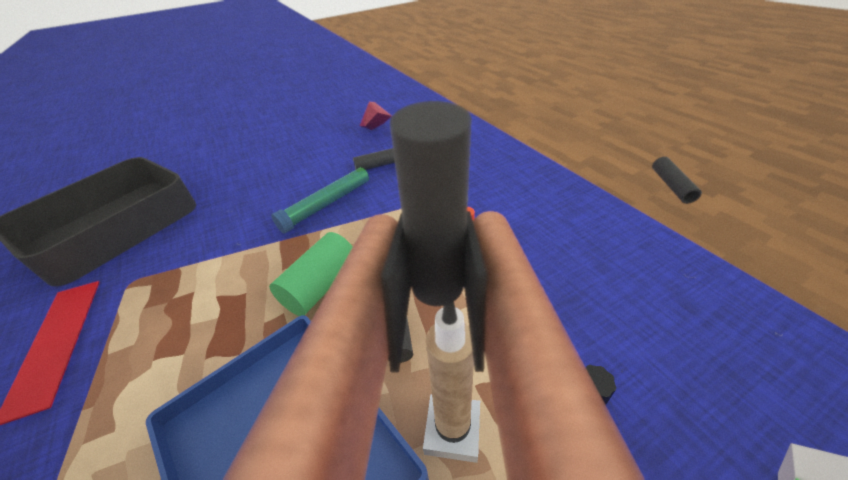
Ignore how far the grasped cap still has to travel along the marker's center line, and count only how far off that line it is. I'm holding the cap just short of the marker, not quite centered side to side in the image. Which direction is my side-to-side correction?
Rightward.

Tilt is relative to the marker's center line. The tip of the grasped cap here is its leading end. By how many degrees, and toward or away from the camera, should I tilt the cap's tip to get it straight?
3 degrees, toward the camera.
